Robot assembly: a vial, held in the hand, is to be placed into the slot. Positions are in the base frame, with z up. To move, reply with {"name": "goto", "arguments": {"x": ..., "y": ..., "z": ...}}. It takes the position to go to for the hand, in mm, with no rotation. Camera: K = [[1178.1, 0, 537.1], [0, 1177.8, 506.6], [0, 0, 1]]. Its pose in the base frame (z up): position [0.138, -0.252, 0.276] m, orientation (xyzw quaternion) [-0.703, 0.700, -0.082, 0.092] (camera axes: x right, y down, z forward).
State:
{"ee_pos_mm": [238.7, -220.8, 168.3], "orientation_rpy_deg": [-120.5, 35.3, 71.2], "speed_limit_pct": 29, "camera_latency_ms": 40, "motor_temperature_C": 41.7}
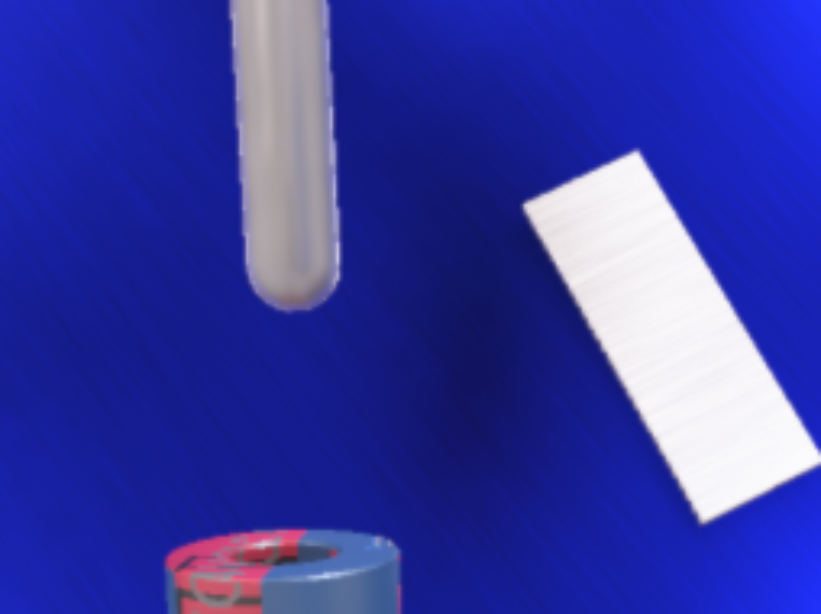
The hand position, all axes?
[238.7, -220.8, 168.3]
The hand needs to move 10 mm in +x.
{"name": "goto", "arguments": {"x": 248.7, "y": -220.8, "z": 168.3}}
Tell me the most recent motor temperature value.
41.7 C
